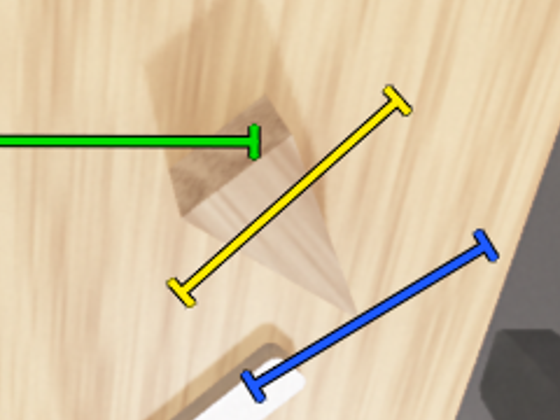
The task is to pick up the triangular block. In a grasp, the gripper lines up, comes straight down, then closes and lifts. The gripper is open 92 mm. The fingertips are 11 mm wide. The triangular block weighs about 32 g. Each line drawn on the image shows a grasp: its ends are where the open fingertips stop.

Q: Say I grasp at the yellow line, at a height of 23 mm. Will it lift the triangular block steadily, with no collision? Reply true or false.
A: true
